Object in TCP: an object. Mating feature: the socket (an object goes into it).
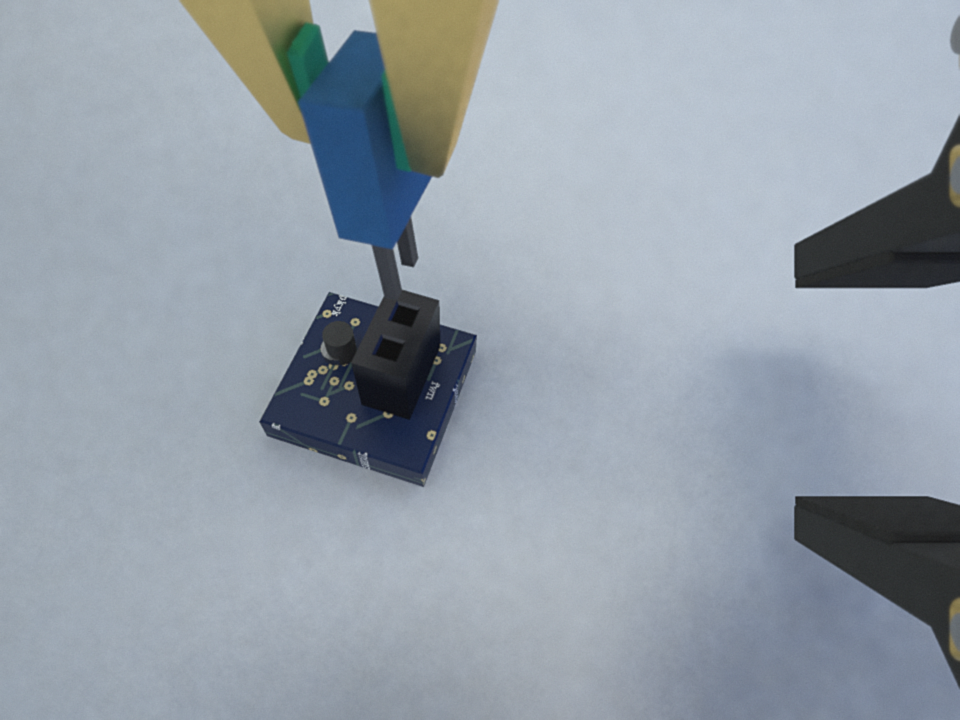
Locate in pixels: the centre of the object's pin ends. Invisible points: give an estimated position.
(401, 277)
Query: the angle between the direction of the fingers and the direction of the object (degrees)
12°
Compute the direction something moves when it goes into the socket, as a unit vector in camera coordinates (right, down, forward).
[-0.03, 0.49, 0.87]
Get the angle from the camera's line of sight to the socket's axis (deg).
33°
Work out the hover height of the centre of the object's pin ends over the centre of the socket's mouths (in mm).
10.9 mm
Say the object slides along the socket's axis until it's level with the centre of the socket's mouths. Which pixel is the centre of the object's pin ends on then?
(405, 312)
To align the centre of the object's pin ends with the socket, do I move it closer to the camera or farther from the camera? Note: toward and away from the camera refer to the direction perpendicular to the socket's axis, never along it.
closer
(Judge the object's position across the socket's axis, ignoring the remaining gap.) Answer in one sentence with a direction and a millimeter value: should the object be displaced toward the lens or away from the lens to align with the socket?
It should be displaced 3.9 mm toward the lens.
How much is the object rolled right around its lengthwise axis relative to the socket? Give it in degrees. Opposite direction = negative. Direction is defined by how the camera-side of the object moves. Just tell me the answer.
0
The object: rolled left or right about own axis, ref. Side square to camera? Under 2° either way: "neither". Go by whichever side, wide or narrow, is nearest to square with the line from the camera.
left
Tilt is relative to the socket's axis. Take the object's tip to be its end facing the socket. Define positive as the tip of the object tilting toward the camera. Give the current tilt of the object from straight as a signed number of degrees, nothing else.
6
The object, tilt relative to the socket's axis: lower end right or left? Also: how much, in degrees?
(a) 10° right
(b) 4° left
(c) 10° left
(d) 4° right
d
